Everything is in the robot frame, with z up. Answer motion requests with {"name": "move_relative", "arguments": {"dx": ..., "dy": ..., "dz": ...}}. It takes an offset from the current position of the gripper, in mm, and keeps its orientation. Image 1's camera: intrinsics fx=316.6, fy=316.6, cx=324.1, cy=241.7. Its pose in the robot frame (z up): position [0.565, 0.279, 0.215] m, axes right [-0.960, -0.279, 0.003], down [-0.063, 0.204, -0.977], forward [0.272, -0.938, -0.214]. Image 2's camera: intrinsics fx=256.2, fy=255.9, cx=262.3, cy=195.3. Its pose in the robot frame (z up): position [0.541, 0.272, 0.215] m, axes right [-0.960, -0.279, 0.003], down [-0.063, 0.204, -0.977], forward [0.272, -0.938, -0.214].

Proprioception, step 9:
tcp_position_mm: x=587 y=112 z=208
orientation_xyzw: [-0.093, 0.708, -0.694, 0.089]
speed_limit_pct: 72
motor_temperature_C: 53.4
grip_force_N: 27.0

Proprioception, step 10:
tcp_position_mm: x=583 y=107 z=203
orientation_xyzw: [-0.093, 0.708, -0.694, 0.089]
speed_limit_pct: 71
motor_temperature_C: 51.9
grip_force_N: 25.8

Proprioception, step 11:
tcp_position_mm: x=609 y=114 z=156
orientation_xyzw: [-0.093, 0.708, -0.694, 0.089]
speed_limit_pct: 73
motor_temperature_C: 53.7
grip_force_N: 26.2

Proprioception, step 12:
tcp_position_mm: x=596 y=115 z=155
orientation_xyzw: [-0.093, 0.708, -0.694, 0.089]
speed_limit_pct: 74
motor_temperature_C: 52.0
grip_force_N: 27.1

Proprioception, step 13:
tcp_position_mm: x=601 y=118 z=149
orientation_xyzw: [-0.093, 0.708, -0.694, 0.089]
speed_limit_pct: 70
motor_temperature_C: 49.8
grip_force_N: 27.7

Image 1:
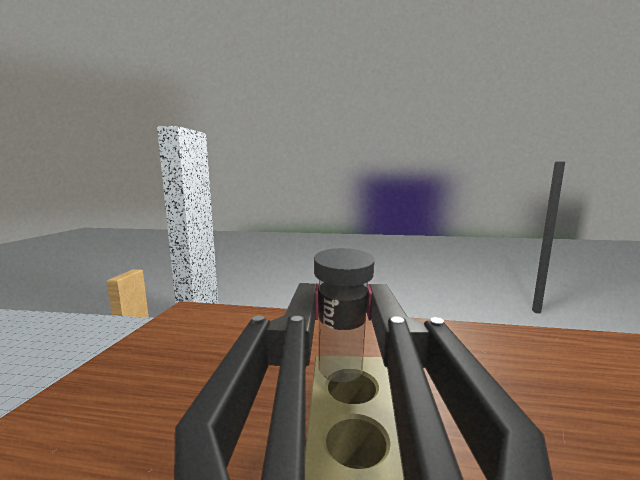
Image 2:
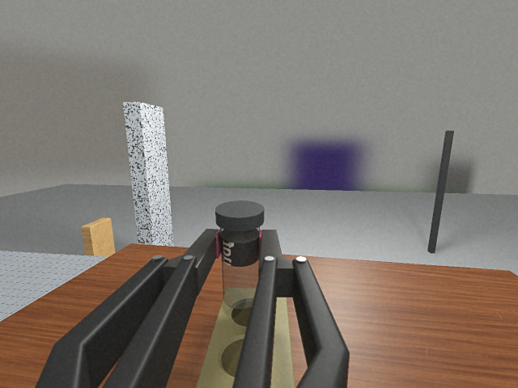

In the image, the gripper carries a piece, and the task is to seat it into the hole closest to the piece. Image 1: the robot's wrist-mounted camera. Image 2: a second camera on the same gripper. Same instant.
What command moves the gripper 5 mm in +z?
{"name": "move_relative", "arguments": {"dx": 0, "dy": 0, "dz": 5}}
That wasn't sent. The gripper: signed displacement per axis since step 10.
x=18 y=11 z=-54
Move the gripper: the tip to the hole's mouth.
{"name": "move_relative", "arguments": {"dx": -7, "dy": -2, "dz": -11}}
